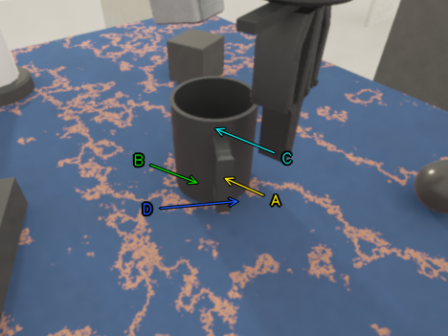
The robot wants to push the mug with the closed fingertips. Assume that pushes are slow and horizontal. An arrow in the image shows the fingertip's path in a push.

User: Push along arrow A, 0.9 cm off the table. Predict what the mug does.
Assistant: It slides along with almost no turn.

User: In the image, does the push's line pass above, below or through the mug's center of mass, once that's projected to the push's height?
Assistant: Through it

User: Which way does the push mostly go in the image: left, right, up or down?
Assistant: left

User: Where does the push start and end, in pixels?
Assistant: From (263, 195) to (225, 178)
